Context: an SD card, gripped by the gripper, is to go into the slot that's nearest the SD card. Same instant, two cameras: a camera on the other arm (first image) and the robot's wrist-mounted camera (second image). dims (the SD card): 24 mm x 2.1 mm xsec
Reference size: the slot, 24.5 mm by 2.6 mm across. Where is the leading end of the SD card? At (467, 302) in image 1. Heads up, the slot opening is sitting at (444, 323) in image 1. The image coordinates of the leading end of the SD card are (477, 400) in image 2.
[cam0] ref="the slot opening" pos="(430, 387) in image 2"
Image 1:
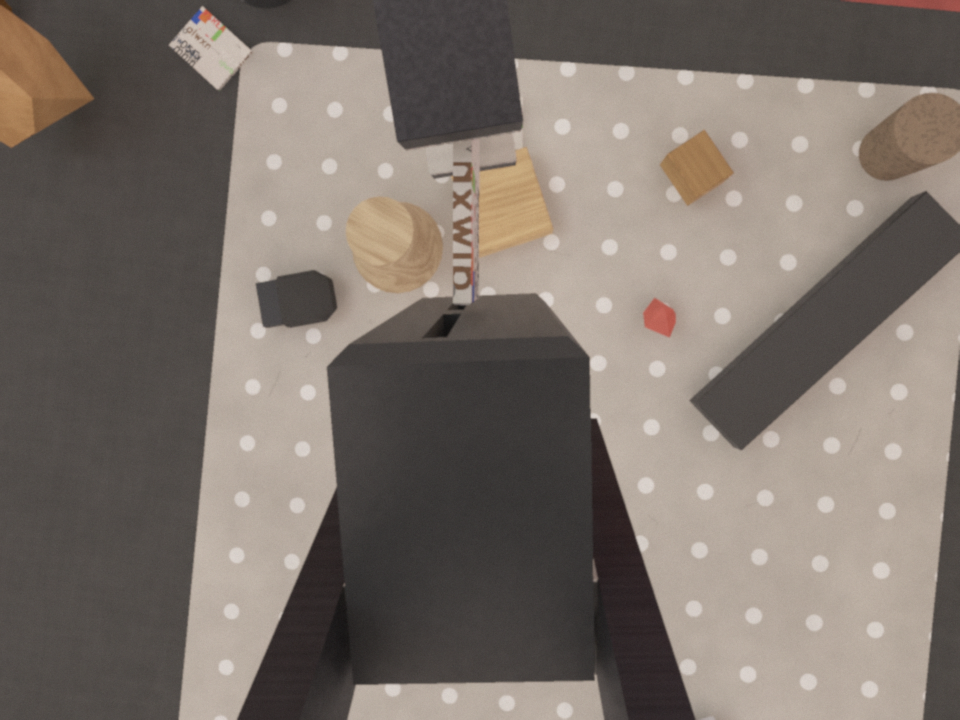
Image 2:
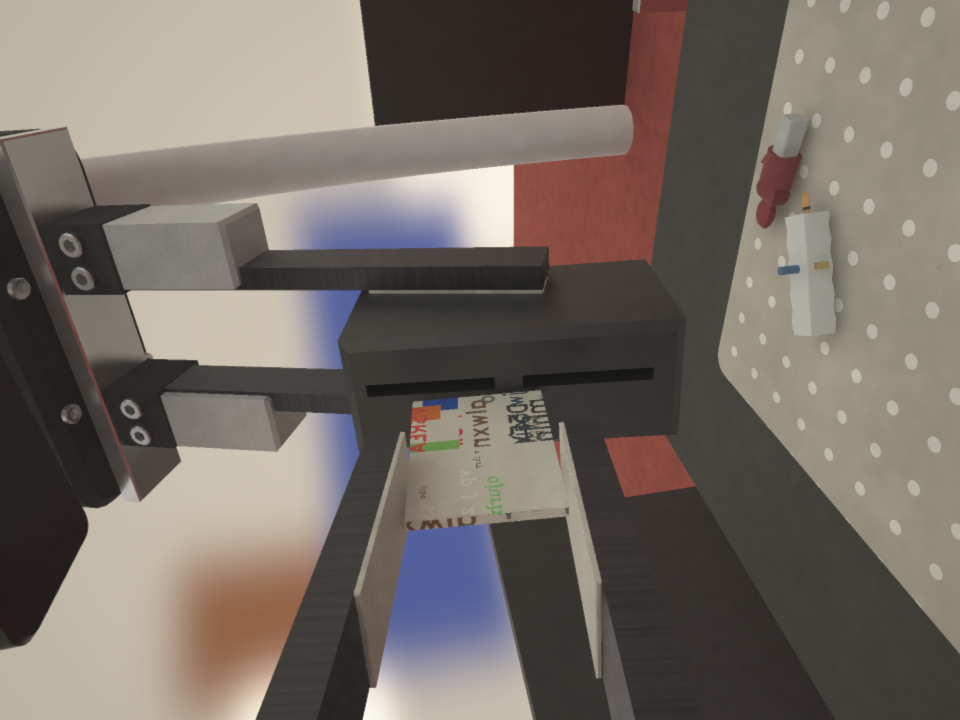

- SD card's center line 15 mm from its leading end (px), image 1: (467, 186)
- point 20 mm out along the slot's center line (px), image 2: (421, 447)
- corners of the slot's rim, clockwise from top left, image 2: (365, 385), (494, 377), (495, 389), (367, 397)
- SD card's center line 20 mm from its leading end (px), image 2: (483, 467)
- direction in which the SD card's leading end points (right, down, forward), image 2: [-0.05, -0.49, 0.87]
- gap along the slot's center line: 2 mm
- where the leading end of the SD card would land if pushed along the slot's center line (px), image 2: (477, 395)
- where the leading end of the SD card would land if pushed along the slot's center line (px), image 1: (468, 315)

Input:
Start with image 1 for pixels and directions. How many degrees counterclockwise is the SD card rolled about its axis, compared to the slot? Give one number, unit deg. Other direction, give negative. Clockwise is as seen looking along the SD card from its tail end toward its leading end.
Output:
0.0

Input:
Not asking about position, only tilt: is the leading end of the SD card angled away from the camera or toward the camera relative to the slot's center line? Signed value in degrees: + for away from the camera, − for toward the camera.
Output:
-3.0

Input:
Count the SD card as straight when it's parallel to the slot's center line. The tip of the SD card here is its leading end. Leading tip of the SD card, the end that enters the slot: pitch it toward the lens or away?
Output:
Away

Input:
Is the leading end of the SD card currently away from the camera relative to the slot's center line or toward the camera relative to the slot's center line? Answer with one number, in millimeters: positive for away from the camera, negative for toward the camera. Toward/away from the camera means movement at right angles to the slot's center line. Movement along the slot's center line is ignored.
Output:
9

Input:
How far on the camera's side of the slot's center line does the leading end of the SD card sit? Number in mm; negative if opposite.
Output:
-9

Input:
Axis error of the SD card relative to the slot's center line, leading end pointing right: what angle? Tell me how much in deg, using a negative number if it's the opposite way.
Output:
-2.9

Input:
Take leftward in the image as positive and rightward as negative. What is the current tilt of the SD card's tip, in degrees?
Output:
2.9°

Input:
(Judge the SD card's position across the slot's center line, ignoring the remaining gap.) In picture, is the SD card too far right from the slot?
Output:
Yes

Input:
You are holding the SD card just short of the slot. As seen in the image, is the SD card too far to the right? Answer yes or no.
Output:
Yes

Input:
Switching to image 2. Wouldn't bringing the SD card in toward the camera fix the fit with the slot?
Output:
Yes

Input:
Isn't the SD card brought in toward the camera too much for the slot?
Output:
No

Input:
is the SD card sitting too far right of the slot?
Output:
yes

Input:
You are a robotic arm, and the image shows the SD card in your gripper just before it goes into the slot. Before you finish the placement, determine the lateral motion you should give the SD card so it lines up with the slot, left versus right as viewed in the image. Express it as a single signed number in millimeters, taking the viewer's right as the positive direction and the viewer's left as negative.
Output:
-9 mm
